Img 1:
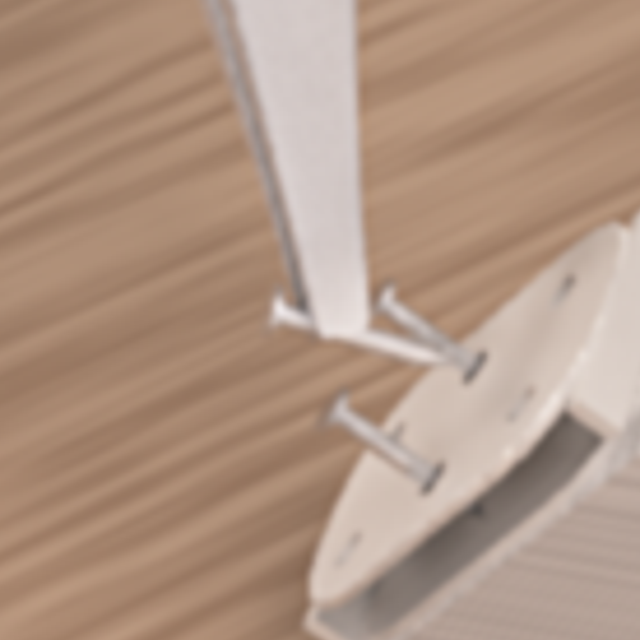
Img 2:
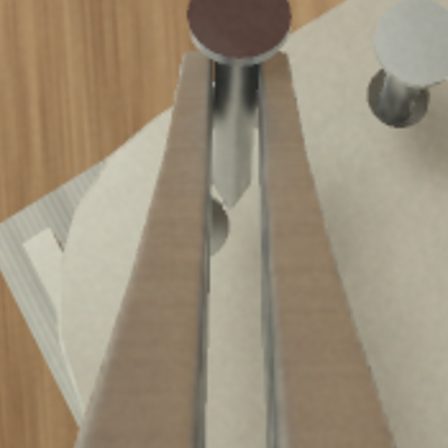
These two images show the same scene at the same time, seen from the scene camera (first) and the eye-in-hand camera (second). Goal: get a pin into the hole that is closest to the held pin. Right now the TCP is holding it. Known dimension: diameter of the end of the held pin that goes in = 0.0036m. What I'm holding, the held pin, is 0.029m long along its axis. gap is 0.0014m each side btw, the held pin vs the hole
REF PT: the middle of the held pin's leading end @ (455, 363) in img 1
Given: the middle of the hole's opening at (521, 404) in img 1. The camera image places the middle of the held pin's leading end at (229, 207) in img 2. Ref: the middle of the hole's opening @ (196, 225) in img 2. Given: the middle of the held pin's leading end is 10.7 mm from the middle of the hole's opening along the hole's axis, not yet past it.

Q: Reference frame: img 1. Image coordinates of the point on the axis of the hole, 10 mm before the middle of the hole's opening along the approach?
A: (466, 366)
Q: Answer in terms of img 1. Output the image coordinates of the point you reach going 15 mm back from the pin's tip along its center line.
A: (359, 336)
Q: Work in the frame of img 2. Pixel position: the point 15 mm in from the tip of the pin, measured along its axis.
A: (234, 116)
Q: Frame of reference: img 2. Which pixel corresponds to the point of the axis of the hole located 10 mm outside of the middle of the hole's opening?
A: (192, 206)
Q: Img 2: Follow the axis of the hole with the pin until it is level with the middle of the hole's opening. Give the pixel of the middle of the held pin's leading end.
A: (231, 227)
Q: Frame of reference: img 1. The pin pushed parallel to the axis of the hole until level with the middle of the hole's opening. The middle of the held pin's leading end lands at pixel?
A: (514, 404)
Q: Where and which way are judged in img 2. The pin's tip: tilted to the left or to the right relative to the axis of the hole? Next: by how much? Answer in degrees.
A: left, 2°
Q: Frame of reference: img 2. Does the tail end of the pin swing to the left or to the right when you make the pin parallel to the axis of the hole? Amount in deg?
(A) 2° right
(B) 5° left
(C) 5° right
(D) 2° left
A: D
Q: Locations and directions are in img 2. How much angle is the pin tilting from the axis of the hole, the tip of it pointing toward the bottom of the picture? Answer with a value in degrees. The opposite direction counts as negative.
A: 19
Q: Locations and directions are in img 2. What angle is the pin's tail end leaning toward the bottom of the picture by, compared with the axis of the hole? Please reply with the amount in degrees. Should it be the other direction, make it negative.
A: -19
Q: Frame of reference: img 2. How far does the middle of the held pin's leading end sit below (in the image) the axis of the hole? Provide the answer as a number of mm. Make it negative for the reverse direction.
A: 0
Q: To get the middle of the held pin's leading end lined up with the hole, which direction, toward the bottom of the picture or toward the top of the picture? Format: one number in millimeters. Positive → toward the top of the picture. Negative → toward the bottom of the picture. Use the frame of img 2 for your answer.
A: 0
